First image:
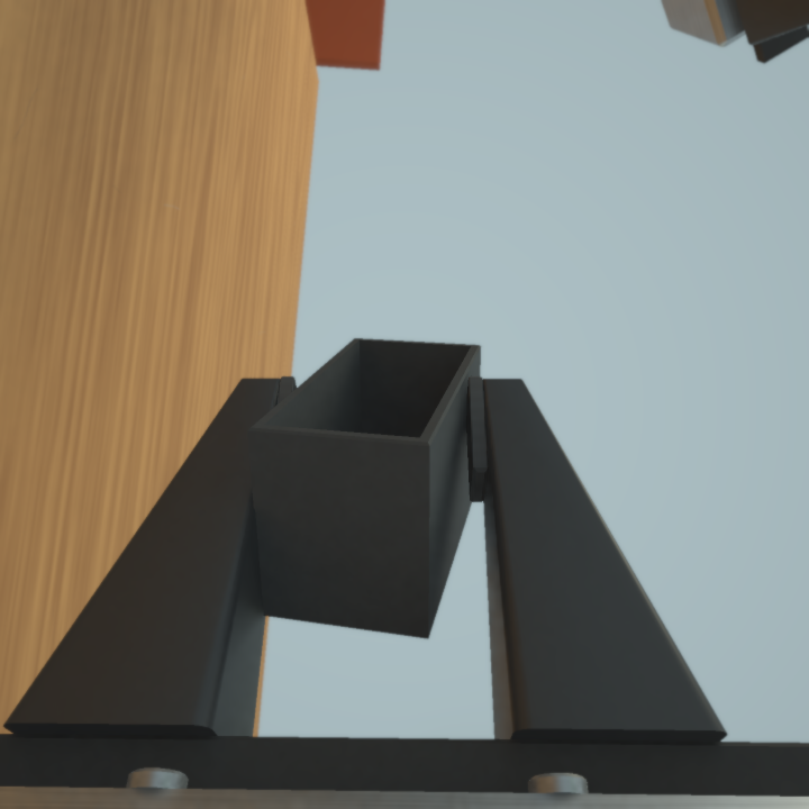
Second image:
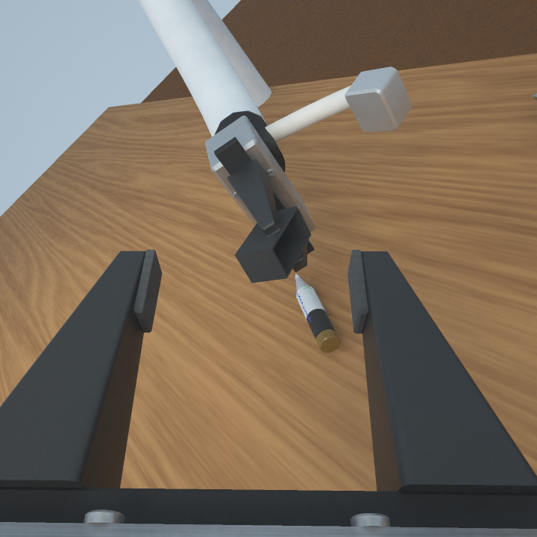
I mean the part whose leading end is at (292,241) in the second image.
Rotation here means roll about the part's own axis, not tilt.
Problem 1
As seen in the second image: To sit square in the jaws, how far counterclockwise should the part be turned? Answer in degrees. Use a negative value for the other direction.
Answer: 12

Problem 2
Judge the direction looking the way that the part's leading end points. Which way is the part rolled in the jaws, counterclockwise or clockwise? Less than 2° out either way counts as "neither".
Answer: Counterclockwise

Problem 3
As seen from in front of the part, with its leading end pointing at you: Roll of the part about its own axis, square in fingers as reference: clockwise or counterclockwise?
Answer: Clockwise

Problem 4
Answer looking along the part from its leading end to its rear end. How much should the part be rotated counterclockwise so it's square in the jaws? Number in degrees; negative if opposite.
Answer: 12
